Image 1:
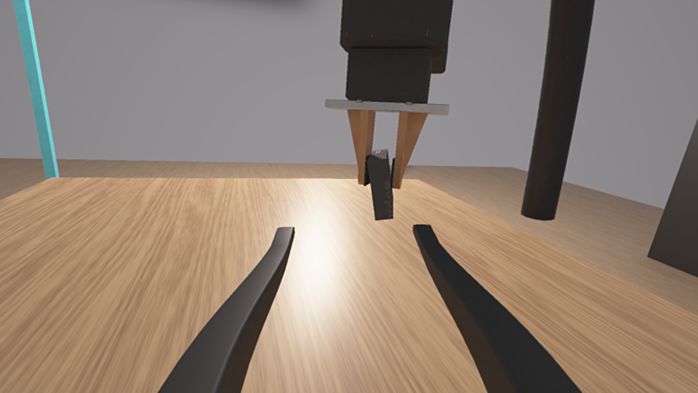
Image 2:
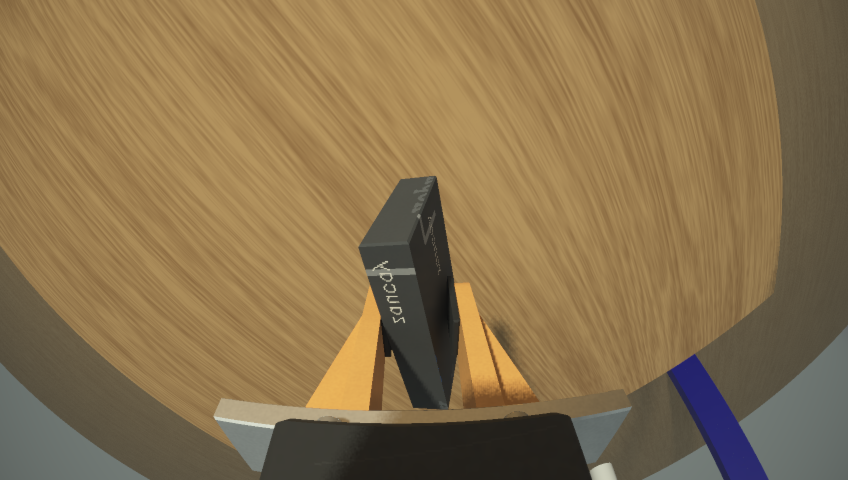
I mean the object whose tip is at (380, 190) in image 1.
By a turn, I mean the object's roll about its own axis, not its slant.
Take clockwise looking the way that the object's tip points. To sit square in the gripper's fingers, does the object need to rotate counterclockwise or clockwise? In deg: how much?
counterclockwise, 11.9 degrees
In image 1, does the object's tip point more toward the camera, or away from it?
toward
